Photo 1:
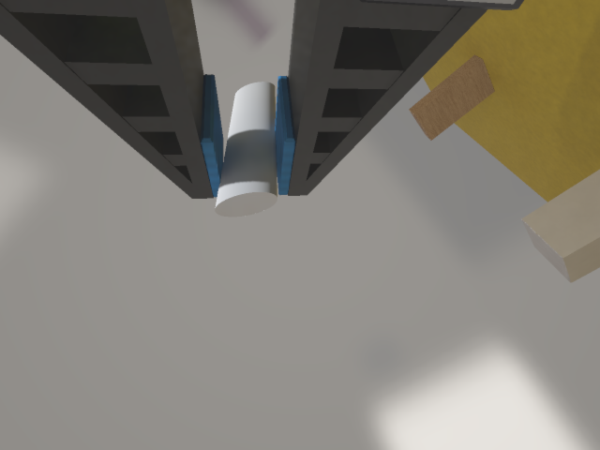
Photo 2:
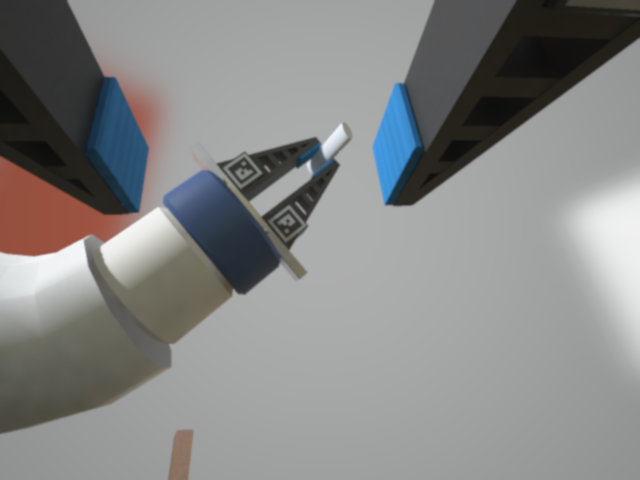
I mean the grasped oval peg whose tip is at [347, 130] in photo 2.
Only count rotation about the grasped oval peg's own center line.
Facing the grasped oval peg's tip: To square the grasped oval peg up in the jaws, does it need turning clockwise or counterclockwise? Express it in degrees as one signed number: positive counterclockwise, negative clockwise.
18
